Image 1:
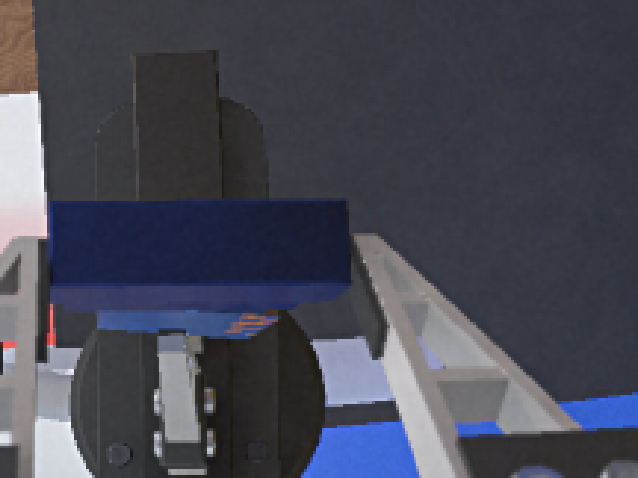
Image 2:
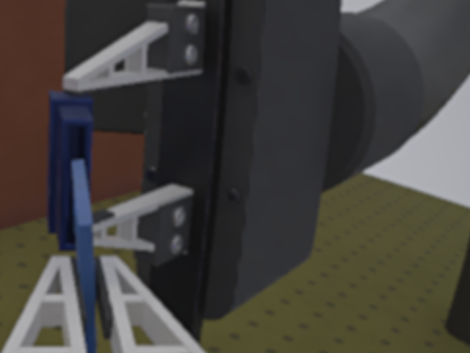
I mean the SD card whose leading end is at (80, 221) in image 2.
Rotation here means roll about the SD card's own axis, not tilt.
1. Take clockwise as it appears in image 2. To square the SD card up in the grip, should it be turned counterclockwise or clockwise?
Clockwise
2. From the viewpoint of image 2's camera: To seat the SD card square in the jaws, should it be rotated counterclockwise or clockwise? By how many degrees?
5 degrees clockwise
